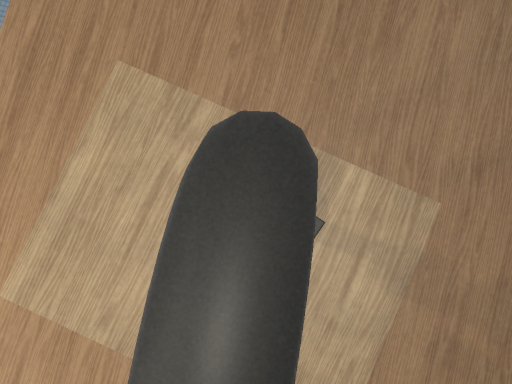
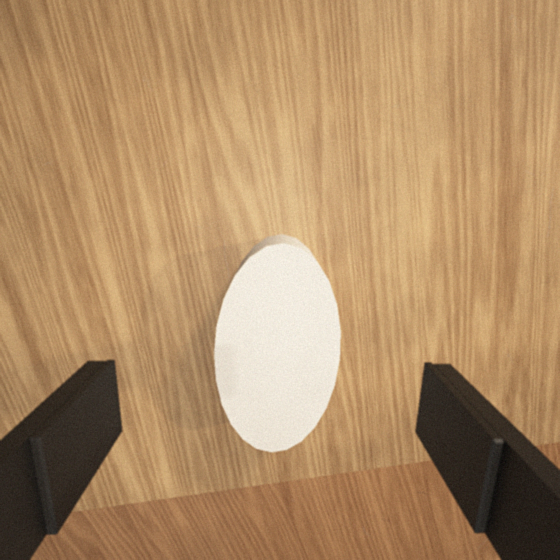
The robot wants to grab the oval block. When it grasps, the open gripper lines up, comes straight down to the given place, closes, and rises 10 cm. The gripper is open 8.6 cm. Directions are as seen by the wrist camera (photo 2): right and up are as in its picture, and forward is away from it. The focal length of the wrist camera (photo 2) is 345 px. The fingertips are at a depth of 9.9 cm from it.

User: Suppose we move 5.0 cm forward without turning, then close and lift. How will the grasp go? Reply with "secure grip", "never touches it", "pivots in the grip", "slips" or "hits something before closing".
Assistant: secure grip

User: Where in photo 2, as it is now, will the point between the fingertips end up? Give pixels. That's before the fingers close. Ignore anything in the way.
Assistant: (273, 358)

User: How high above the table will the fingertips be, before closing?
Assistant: 2.6 cm
